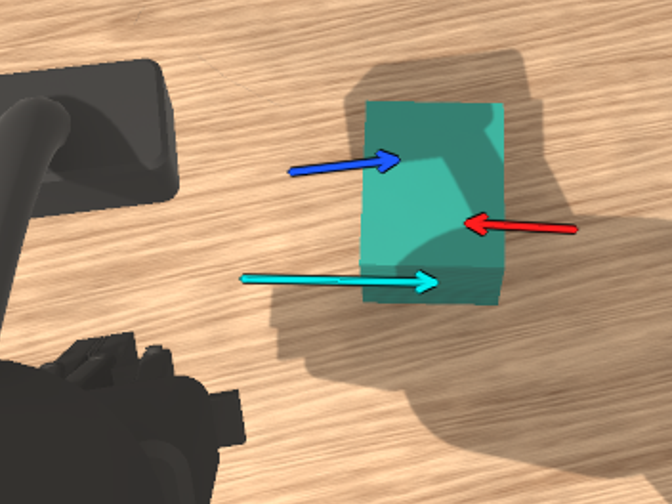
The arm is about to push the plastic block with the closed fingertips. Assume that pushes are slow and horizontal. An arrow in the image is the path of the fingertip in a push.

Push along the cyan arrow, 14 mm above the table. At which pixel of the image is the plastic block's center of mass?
(432, 204)

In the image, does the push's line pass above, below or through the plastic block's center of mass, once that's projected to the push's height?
Below it

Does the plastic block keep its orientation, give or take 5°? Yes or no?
No
